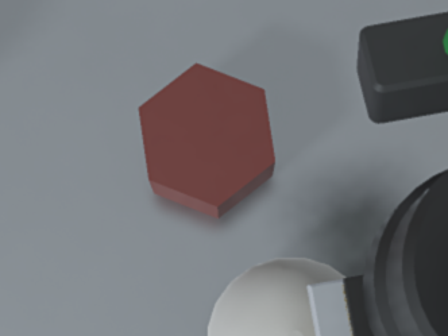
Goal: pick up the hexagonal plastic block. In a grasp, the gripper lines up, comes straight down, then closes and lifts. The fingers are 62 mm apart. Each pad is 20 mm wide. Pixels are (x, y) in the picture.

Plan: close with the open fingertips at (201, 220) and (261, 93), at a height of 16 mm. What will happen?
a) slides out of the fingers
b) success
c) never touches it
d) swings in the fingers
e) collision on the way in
b
